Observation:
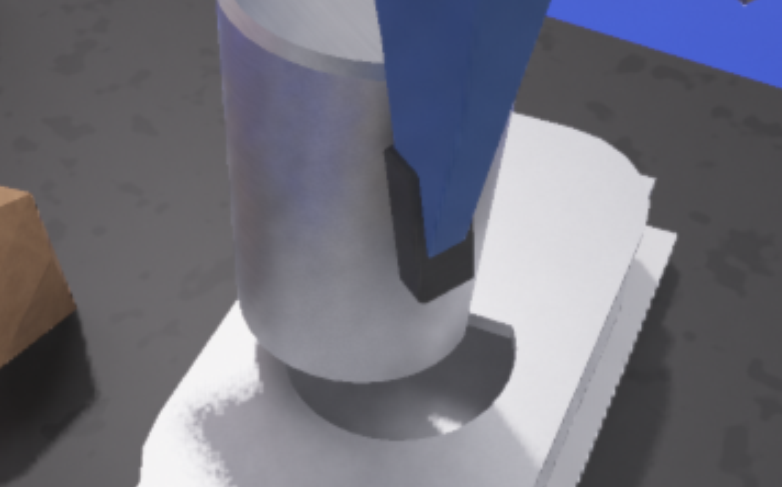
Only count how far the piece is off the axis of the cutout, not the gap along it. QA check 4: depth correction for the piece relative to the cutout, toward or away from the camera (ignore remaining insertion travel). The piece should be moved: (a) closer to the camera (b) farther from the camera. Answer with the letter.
a
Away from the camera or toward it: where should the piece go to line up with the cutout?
Toward it
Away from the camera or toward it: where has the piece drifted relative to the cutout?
Away from it
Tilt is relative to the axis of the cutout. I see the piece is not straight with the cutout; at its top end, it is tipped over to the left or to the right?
It is tipped to the right.
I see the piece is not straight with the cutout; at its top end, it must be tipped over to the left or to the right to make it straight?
It must be tipped to the left.
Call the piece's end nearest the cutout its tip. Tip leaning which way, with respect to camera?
Toward the camera.
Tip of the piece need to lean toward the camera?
No
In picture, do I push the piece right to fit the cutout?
Yes
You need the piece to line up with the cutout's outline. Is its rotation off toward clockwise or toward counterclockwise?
It's off toward clockwise.
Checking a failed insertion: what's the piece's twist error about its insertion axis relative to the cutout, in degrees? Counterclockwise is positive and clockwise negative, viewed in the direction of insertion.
-35.7°
